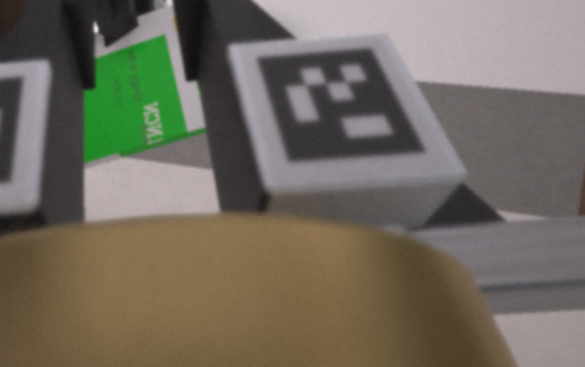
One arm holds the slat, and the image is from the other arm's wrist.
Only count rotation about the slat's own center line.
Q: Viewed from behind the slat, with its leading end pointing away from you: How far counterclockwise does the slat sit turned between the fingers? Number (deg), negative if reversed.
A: 18.1
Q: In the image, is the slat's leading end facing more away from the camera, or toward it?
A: toward
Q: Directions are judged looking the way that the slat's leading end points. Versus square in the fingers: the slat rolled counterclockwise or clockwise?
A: counterclockwise
